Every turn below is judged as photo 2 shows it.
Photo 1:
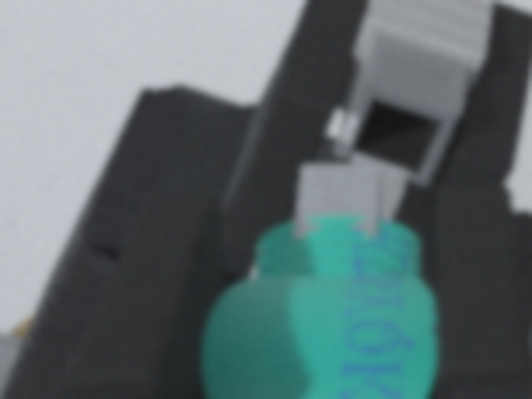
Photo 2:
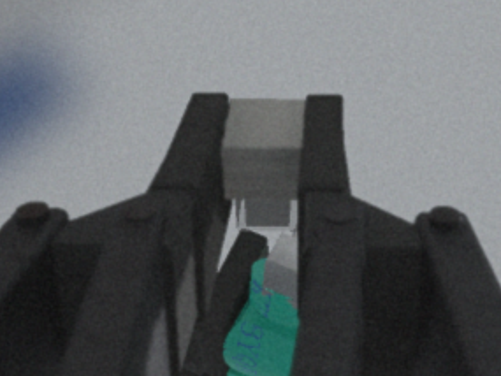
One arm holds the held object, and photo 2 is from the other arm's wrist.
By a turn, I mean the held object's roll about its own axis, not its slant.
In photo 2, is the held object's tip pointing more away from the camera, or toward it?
Toward
